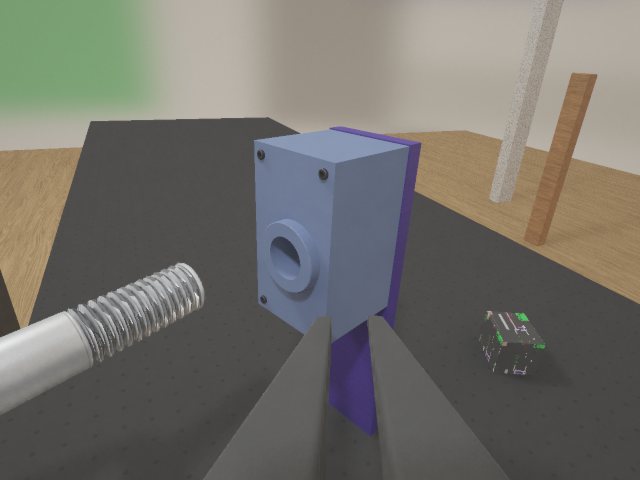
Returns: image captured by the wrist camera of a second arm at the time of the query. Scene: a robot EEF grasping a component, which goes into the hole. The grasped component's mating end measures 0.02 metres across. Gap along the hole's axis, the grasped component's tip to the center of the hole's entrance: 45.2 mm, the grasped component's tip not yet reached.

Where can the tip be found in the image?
x=190, y=285

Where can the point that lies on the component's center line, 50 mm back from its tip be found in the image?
x=45, y=354

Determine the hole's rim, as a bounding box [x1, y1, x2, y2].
[270, 236, 300, 279]

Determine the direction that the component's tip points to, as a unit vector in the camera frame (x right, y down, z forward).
[0.63, -0.33, 0.70]

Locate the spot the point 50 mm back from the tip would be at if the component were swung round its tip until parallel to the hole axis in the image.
x=40, y=344

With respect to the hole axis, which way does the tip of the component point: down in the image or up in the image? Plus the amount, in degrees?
up, 4°

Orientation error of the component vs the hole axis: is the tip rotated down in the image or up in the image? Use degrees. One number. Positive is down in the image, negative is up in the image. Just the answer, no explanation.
-4

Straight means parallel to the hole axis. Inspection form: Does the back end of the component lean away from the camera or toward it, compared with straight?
The back end leans 3° toward the camera.

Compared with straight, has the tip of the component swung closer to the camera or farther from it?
farther

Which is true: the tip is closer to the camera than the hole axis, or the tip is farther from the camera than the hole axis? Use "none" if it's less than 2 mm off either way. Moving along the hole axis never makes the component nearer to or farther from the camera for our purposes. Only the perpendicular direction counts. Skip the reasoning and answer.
none

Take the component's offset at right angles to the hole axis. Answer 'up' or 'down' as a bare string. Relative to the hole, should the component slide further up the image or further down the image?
down

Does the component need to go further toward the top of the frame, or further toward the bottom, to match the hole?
Further toward the bottom
